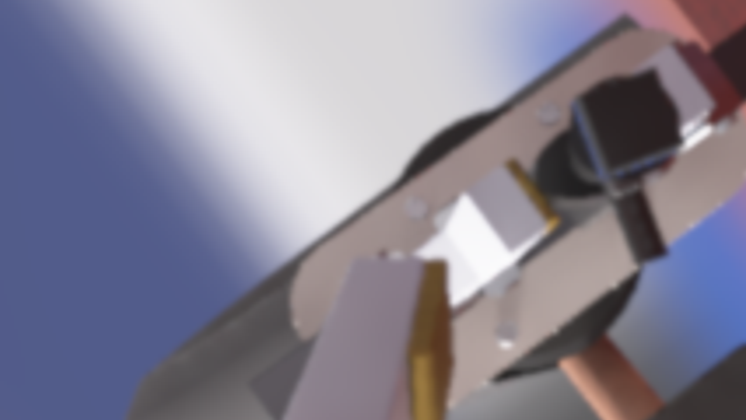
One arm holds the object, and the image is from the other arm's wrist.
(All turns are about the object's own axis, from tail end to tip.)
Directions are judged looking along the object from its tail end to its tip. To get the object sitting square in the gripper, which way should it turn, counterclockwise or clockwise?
clockwise
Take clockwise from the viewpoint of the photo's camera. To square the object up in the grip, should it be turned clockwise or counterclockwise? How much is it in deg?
15° counterclockwise
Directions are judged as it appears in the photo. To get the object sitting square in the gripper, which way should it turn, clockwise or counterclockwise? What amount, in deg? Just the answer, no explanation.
15° counterclockwise
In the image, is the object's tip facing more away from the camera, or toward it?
toward
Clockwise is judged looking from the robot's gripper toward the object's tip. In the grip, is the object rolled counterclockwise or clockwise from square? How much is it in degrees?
15° counterclockwise
